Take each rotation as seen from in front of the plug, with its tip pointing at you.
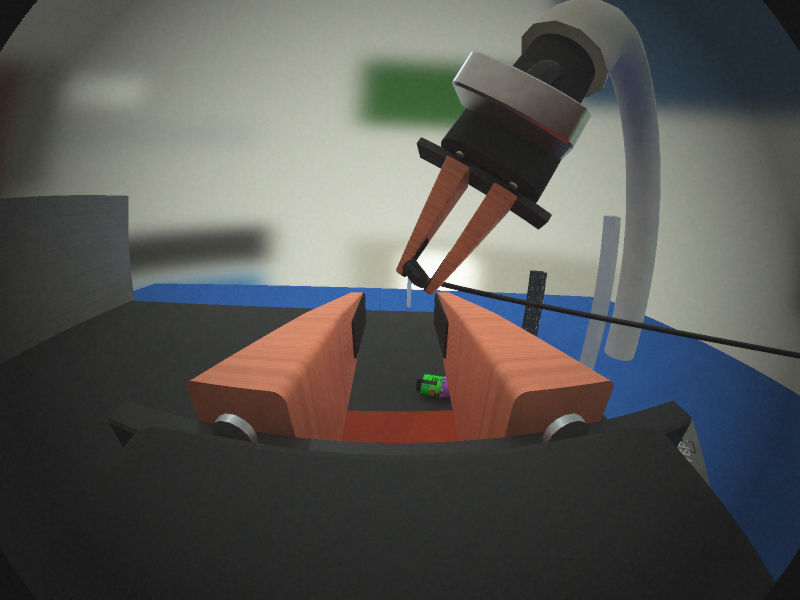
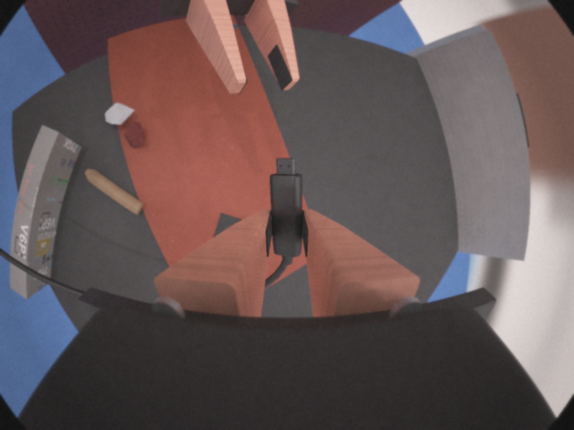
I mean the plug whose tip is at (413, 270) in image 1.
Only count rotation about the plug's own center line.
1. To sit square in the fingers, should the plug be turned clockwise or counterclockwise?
counterclockwise
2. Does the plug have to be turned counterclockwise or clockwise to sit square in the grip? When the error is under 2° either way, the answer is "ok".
counterclockwise
